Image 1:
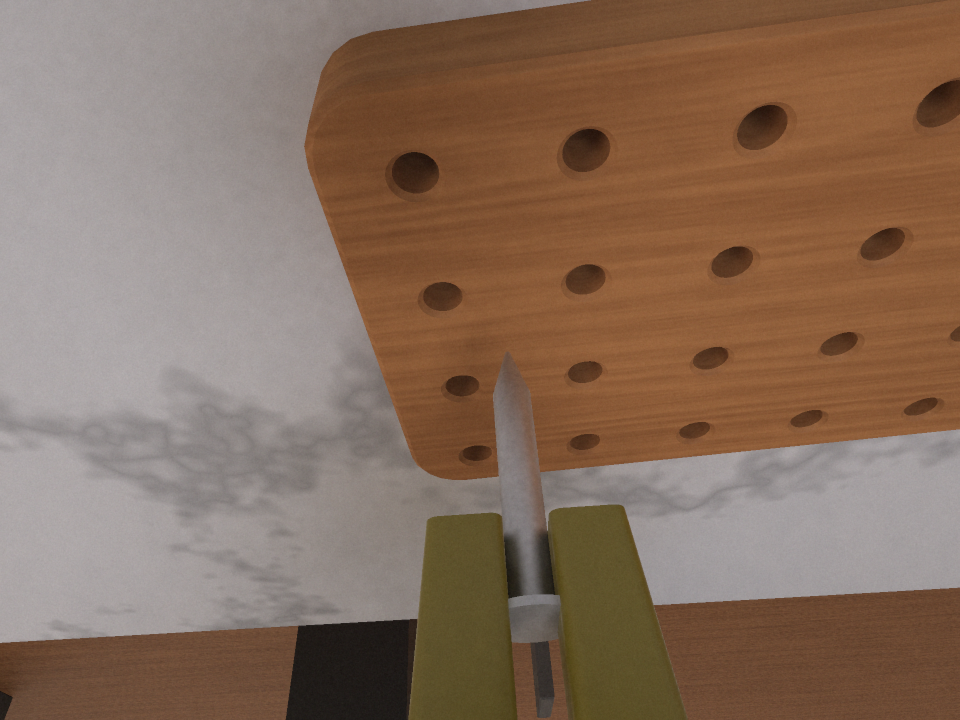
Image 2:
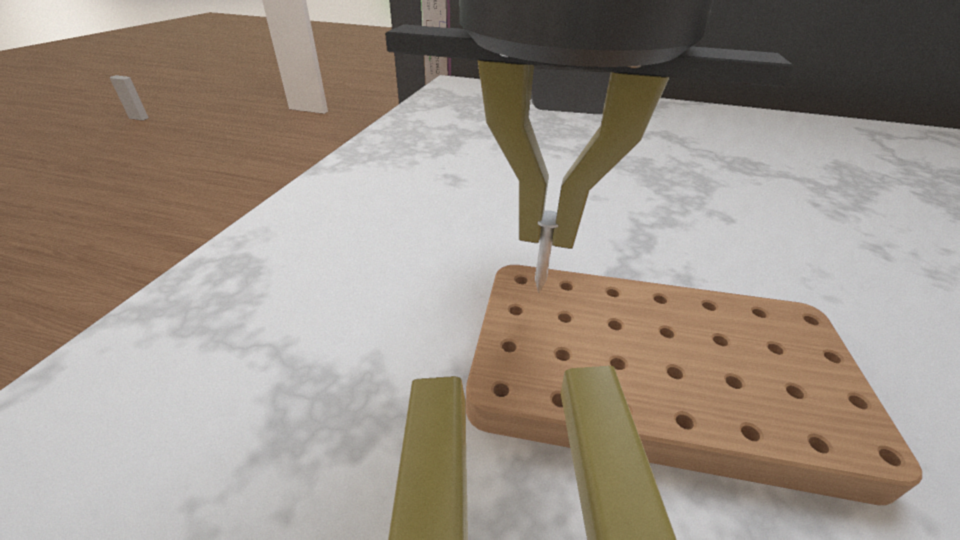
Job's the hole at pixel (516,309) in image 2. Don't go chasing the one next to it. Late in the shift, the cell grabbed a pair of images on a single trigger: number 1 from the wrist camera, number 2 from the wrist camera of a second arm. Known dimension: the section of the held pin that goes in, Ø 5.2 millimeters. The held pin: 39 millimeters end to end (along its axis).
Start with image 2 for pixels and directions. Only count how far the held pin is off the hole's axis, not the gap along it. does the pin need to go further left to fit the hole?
yes
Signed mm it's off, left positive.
-9.4 mm
